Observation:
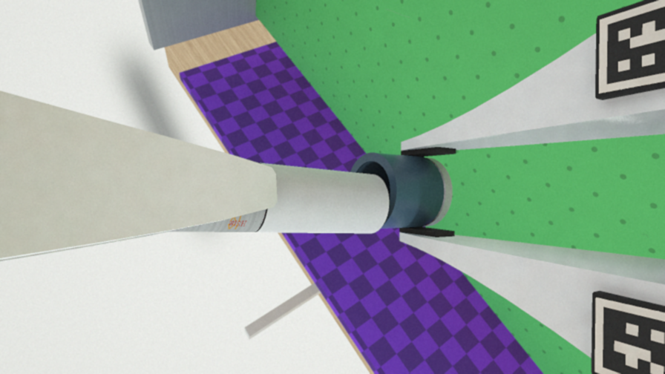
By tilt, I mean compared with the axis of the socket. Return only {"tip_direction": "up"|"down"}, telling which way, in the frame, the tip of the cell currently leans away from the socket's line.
{"tip_direction": "down"}
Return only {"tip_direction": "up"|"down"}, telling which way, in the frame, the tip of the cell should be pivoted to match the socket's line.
{"tip_direction": "up"}
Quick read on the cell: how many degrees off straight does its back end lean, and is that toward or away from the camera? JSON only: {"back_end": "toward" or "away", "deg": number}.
{"back_end": "away", "deg": 3}
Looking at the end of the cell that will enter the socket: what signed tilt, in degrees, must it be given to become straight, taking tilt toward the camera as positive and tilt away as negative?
-3°
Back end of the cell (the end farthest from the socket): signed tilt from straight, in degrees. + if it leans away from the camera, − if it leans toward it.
3°
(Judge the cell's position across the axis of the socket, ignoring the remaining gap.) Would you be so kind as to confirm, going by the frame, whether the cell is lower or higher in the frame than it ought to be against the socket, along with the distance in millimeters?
Lower, 4.7 mm
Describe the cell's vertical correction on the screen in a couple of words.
Move it up
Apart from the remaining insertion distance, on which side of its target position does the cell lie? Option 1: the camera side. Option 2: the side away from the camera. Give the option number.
1
